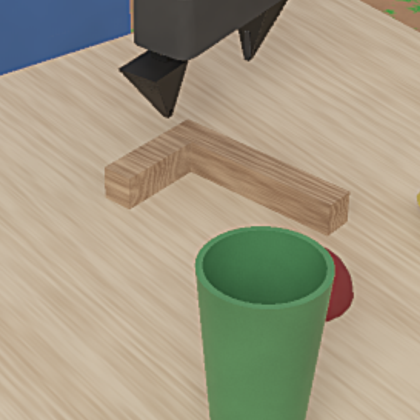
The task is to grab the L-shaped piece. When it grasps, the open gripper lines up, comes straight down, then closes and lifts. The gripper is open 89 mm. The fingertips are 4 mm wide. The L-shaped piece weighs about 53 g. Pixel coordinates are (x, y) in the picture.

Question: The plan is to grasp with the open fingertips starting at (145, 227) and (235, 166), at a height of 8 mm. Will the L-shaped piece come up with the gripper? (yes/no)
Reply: no
